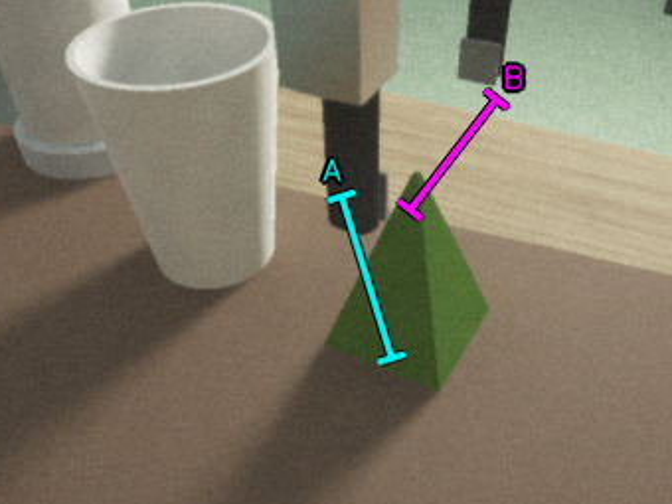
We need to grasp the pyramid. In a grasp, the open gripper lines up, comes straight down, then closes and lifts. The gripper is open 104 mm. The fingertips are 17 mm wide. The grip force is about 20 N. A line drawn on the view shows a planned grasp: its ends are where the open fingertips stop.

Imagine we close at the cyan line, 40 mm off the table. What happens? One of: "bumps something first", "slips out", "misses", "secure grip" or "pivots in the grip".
slips out
